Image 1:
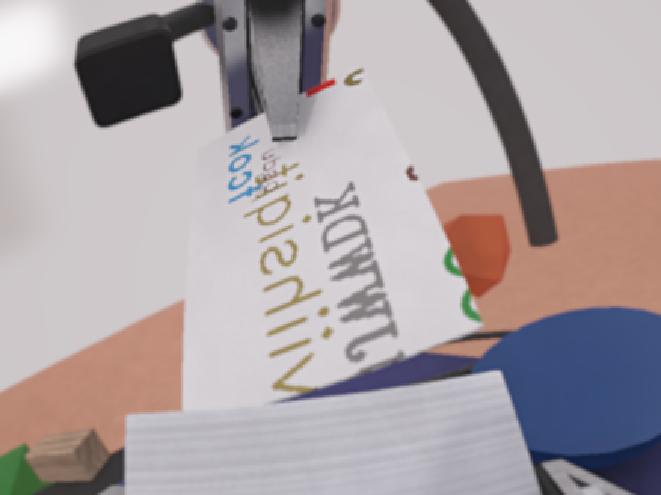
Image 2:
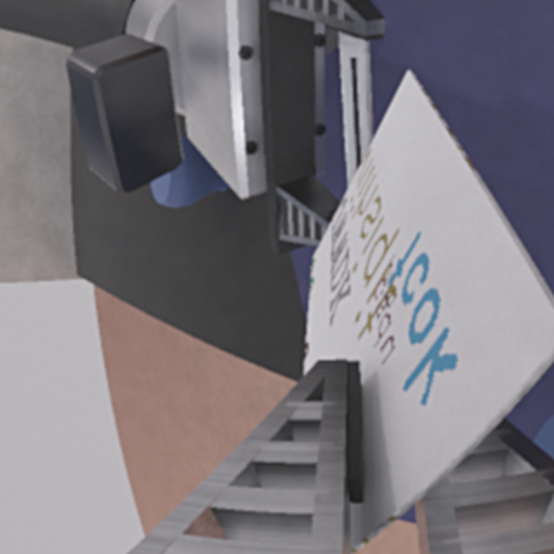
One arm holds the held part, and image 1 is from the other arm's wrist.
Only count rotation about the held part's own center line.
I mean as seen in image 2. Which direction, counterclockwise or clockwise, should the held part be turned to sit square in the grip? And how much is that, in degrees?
28° counterclockwise

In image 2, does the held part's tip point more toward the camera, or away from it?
Away

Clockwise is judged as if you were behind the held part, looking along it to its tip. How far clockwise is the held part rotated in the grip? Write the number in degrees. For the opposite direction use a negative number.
28

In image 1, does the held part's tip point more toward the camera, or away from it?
Toward

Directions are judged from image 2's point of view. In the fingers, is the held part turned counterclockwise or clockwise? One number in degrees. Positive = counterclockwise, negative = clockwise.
-28
